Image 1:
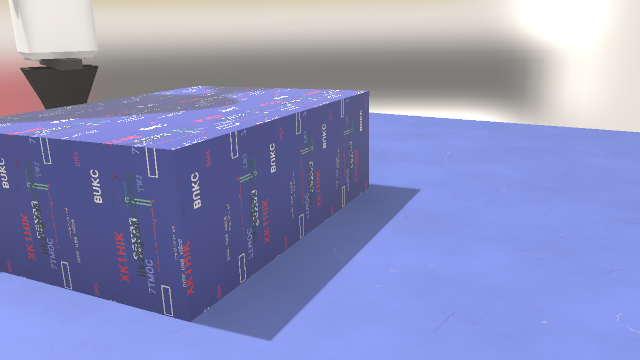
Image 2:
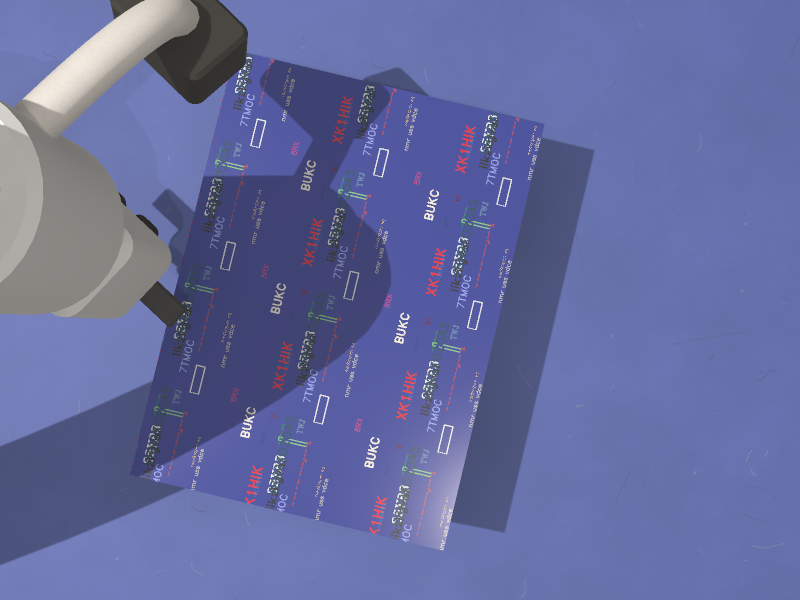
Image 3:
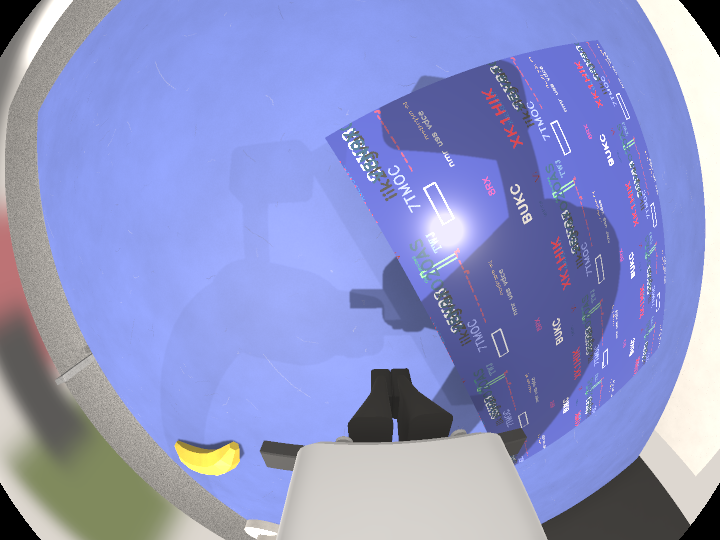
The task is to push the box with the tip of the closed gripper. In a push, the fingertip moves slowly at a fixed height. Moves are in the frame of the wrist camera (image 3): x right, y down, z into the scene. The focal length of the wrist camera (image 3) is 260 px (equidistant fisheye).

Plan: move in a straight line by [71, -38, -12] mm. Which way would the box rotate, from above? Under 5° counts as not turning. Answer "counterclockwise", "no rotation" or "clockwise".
no rotation
